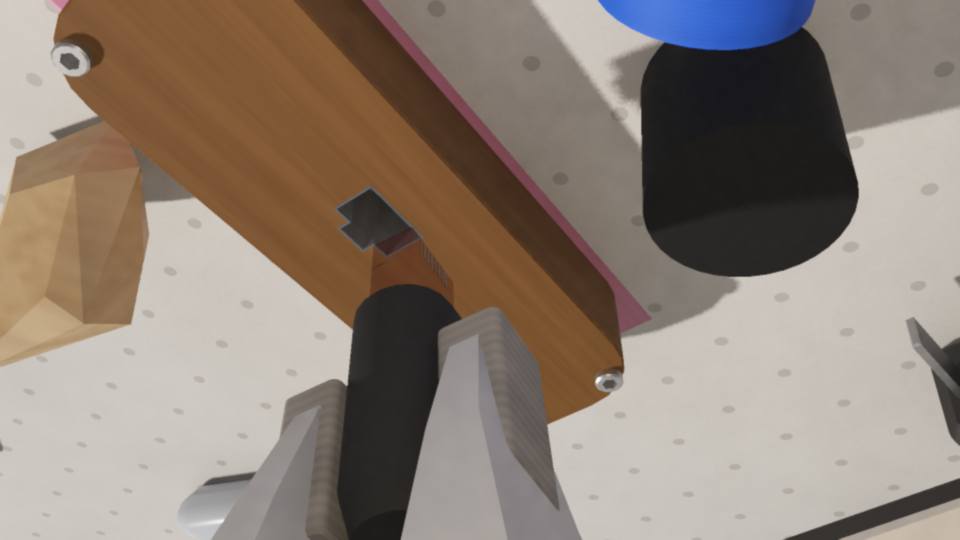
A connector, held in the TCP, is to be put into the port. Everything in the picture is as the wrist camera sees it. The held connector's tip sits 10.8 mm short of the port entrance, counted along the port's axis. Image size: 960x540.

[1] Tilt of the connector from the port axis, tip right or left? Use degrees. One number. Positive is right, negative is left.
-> -2
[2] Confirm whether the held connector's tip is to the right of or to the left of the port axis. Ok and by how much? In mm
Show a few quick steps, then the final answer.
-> Tip at (414, 263), port at (379, 222)
Gap along the axis ≈ 10.8 mm
Pushed straight in, it lands at (418, 216)
Its miss has a component of 38.1 px right
Scale that way ≈ 6.43 px/mm
Offset = 38.1 / 6.43 = 5.9 mm
Final answer: right, 5.9 mm
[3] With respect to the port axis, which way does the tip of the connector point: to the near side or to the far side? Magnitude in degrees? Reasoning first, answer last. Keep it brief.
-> If it were straight, the connector would be seen about 43° from end-on
It's seen about 37° from end-on
Its rear end leans 43 - 37 = 6° to the near side, so its tip points to the far side
Final answer: far side, 6°
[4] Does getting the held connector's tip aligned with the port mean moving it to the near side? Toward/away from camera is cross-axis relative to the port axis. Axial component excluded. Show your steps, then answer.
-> Tip at (414, 263), port at (379, 222)
Gap along the axis ≈ 10.8 mm
Pushed straight in, it lands at (418, 216)
Its miss has a component of 10.6 px to the near side
Scale that way ≈ 4.92 px/mm
Offset = 10.6 / 4.92 = 2.2 mm
Final answer: no
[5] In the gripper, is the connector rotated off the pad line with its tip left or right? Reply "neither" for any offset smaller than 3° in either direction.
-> neither
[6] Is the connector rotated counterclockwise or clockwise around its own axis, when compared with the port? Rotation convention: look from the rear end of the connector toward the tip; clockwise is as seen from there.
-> clockwise
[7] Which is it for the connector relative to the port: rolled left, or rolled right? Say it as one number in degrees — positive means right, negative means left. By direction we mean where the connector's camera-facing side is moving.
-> +7
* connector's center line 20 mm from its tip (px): (412, 355)
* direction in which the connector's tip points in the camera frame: [-0.05, -0.60, 0.80]
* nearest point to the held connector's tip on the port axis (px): (372, 269)
